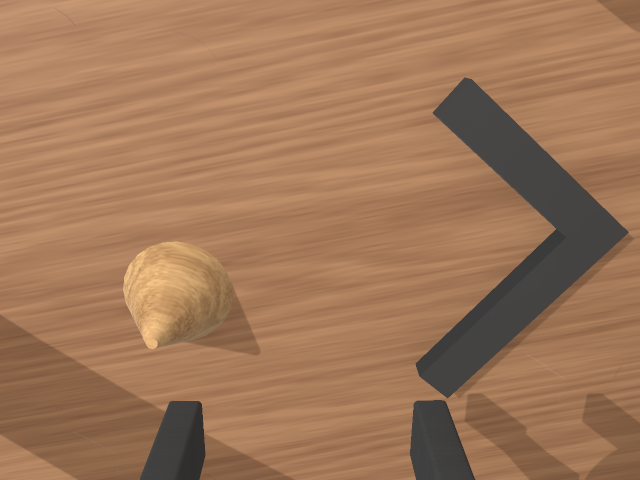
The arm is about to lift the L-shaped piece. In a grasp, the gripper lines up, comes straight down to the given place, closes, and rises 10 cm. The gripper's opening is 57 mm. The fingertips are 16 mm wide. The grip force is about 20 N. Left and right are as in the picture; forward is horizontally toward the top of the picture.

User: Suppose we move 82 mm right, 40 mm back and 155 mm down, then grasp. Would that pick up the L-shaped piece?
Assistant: No

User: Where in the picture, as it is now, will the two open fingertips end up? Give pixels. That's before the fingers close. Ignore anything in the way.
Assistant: (405, 306) and (506, 306)

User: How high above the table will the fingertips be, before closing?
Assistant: 7 mm

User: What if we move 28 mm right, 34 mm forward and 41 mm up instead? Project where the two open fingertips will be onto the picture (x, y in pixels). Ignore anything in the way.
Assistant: (301, 419) and (603, 418)

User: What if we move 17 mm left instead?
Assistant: (142, 429) and (350, 429)
